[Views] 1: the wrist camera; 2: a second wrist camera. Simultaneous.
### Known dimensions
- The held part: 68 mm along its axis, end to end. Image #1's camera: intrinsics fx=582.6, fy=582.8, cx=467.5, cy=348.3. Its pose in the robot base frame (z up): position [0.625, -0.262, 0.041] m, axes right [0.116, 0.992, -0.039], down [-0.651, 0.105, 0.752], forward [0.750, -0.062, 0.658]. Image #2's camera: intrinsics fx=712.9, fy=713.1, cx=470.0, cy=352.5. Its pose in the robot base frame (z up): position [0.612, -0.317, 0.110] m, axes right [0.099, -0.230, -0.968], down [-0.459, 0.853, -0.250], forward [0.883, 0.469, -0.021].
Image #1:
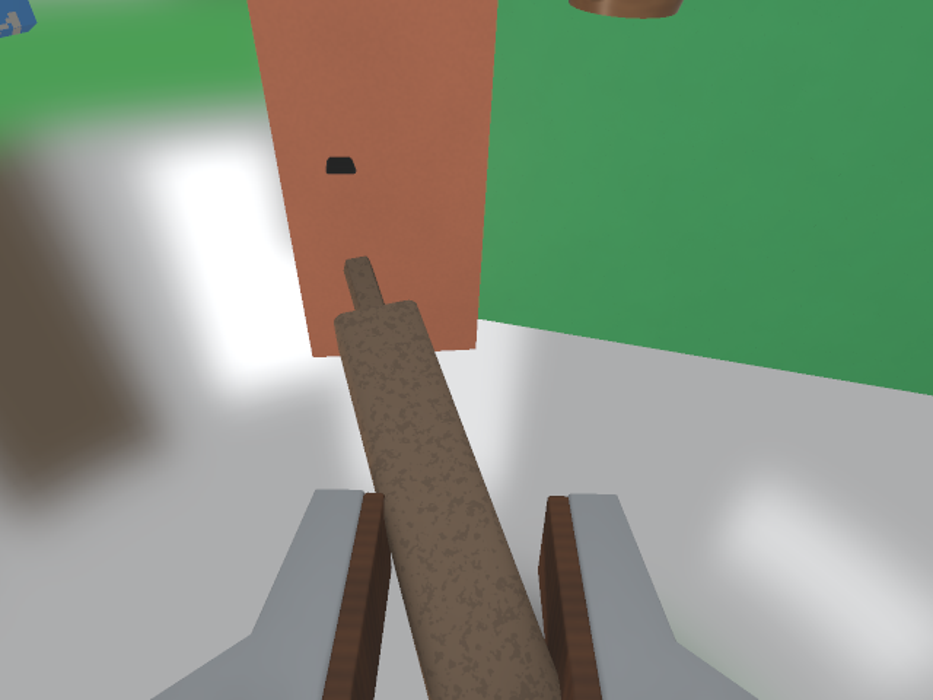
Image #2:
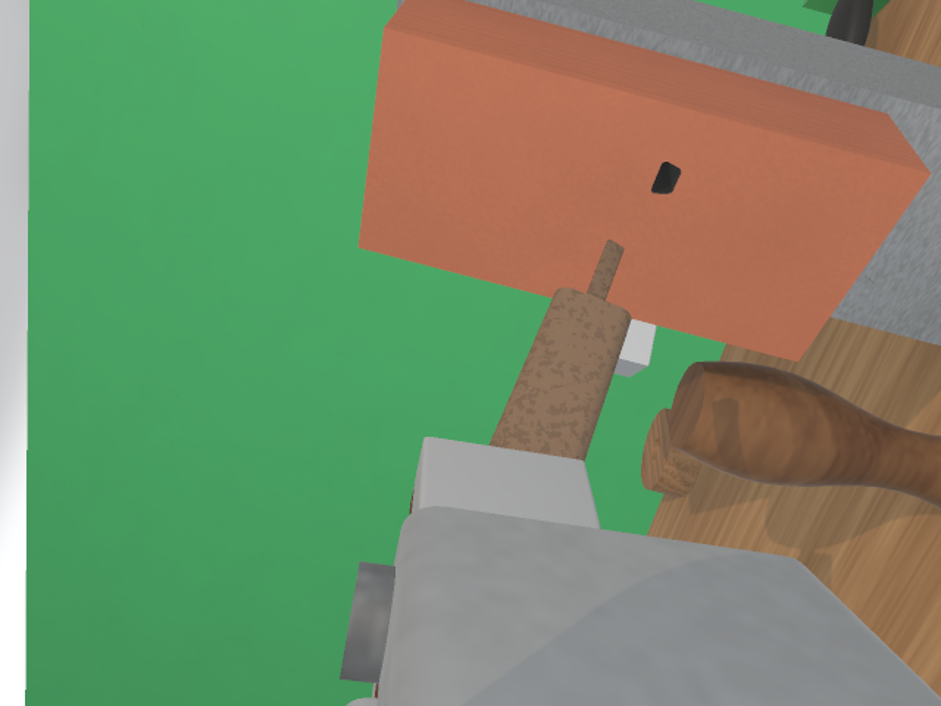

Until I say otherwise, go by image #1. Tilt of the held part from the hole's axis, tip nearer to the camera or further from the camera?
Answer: nearer

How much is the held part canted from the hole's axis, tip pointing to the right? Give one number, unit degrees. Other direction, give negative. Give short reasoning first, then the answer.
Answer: Tip at (356, 263)
50 mm back along its center line: (449, 555)
If it were straight, that would be at (346, 537)
The difference has a component of 111.6 px to the right
At about 9.3 px/mm, that's 111.6 / 9.3 = 12.0 mm
Its back end leans asin(12.0 / 50) = 14° that way, so its tip points to the left
Final answer: -14

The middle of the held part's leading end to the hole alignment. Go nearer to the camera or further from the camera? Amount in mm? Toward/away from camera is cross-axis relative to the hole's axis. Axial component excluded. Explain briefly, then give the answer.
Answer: Image #1: tip at (356, 263), hole at (340, 165)
Image #2: tip at (612, 253), hole at (666, 179)
Let g be the gap along the axis, d the offset away from image #1's camera, and s the offset to the right in image #1
s ≈ 3.9 mm
In image #1 it looks 14.7 mm out along the axis: 0.41 g + 0.91 d - 0.04 s = 14.7
In image #2 it looks 8.4 mm out along the axis: 0.46 g - 0.53 d + 0.72 s = 8.4
Solving: g = 20.4 mm, d = 7.1 mm
Final answer: nearer, 7.1 mm

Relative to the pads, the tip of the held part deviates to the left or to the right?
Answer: left

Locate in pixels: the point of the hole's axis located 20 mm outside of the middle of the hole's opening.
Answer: (334, 220)

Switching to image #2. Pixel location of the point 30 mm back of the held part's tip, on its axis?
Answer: (544, 431)

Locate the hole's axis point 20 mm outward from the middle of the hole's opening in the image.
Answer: (674, 249)

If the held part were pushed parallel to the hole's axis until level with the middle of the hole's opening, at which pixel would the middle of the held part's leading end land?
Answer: (612, 182)

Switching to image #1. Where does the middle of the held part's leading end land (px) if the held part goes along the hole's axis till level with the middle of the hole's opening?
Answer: (359, 204)

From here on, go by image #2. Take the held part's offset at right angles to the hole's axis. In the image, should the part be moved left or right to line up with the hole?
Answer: Right

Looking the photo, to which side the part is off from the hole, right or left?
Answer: Left
